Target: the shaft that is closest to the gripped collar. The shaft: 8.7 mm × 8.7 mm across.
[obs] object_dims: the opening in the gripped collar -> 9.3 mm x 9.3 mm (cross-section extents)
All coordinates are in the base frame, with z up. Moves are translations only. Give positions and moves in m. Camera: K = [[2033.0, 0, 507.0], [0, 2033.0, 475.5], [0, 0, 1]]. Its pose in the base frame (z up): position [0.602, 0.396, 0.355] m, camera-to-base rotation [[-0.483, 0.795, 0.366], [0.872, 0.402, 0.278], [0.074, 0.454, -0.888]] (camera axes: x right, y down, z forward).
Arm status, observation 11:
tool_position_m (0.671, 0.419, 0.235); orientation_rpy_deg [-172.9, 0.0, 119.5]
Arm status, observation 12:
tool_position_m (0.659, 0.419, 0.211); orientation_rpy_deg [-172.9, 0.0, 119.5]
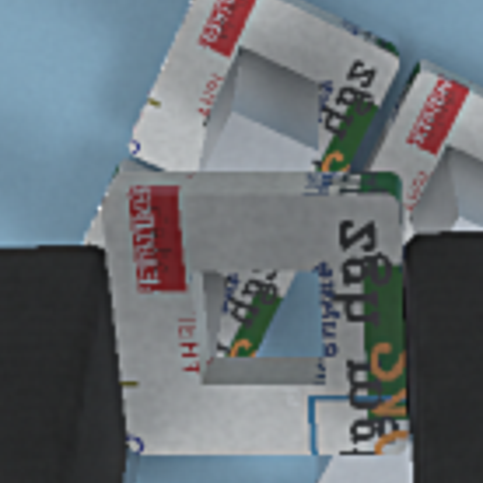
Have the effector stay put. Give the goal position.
(0.659, 0.419, 0.211)
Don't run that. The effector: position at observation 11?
(0.671, 0.419, 0.235)
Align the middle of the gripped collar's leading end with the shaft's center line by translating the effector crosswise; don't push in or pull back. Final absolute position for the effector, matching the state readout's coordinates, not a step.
(0.662, 0.418, 0.211)
